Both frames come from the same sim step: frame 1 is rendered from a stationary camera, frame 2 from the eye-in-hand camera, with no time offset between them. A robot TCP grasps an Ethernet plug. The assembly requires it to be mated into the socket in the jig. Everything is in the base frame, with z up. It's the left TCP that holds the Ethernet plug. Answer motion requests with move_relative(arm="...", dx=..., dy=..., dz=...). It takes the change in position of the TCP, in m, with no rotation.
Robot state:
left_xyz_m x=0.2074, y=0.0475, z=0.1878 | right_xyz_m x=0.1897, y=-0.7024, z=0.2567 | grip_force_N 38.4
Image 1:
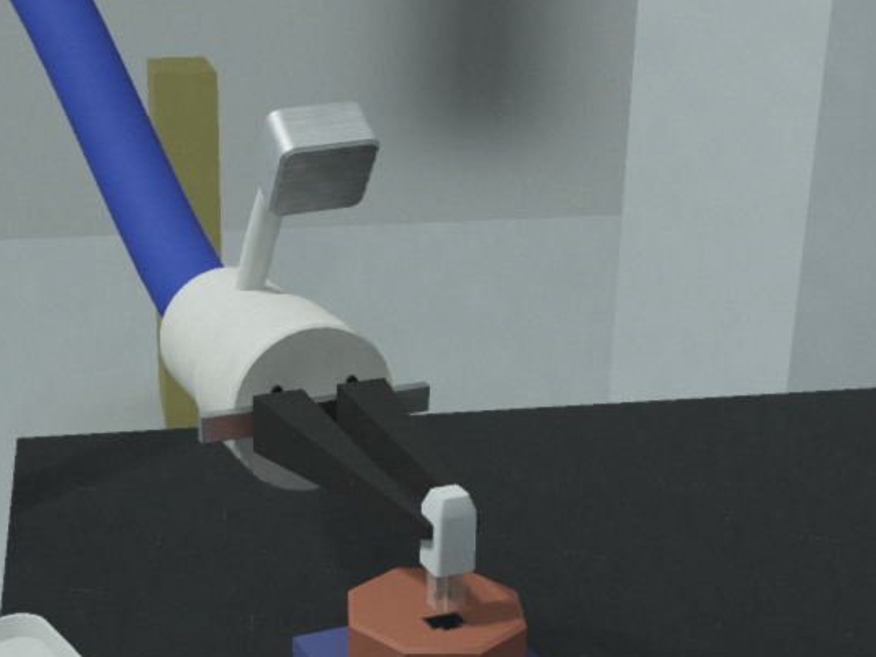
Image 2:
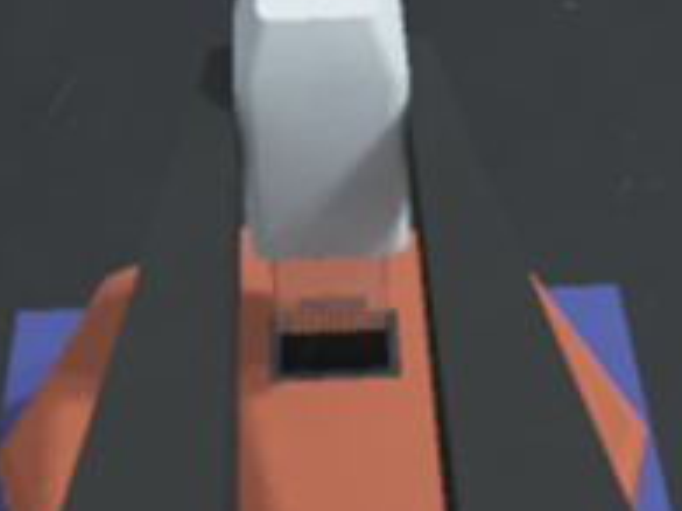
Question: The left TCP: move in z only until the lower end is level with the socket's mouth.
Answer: move_relative(arm="left", dx=0.0000, dy=0.0000, dz=-0.0062)
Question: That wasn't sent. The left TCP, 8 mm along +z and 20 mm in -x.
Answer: move_relative(arm="left", dx=-0.0200, dy=0.0000, dz=0.0080)
